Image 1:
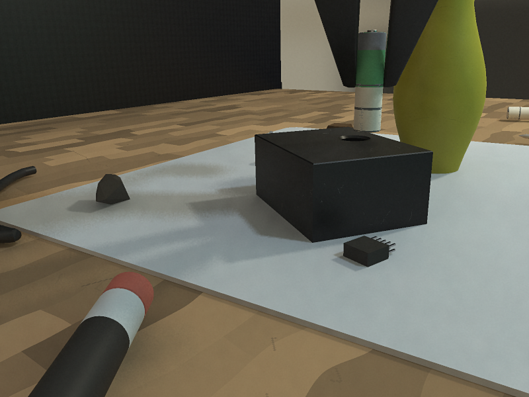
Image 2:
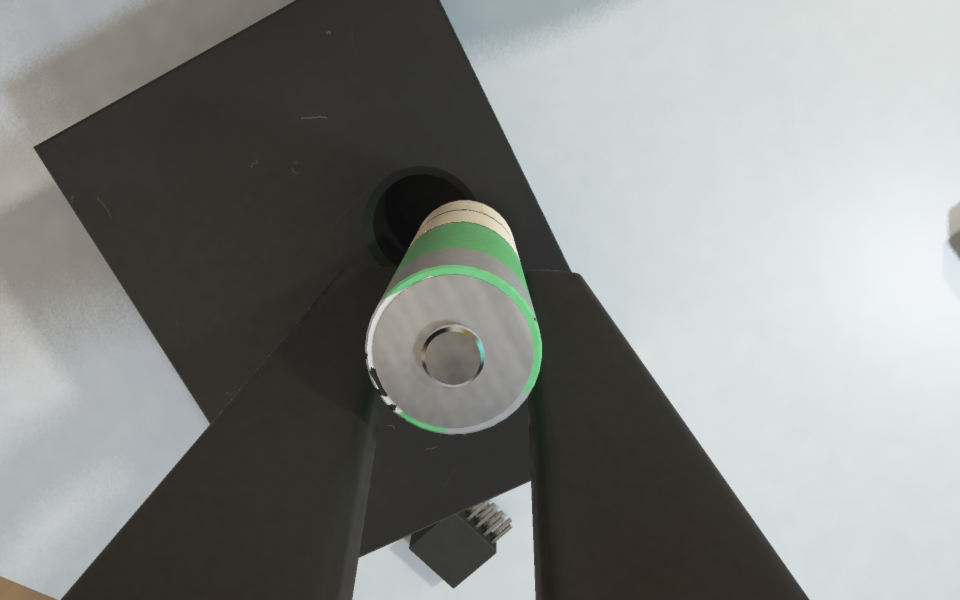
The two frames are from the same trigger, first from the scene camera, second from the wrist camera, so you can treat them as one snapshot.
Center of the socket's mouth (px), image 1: x=354, y=138
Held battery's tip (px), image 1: x=366, y=130
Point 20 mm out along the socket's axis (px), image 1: x=355, y=101
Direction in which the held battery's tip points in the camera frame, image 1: [0.00, 0.96, 0.28]
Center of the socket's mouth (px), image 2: x=422, y=226
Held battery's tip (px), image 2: x=464, y=249
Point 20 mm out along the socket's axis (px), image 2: x=408, y=252
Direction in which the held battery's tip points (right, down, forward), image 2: [0.00, -0.23, 0.97]
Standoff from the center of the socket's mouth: 5 mm
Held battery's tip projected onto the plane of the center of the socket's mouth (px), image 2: x=465, y=243
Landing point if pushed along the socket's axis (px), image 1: x=366, y=139
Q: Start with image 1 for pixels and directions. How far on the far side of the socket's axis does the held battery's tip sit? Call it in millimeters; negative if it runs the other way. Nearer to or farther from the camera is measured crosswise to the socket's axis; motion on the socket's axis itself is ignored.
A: -2
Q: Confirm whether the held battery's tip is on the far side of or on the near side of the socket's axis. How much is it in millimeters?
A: 2 mm to the near side
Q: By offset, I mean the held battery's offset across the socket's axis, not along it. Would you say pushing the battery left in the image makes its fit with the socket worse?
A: No
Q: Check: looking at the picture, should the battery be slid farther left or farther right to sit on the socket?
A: Farther left
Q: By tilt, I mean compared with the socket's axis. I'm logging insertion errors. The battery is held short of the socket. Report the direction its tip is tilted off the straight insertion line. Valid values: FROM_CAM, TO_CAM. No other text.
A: TO_CAM
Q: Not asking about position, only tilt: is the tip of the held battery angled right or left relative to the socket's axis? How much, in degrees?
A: 1° left
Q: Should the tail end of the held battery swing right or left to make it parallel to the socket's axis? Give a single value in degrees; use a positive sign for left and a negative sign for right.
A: 1
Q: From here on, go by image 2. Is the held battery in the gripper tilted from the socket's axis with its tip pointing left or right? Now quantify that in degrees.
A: 1° left
